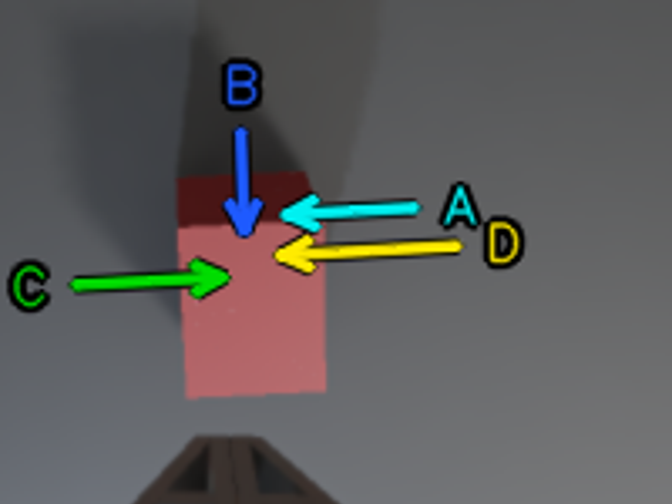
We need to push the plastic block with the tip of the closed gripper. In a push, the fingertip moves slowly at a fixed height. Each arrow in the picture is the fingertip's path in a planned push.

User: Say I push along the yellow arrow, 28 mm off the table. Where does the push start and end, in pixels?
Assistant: From (456, 246) to (281, 255)

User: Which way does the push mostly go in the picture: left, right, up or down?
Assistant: left

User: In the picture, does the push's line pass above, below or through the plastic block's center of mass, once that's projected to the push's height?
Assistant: Above it

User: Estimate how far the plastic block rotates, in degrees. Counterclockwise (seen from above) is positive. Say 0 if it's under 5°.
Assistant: 12
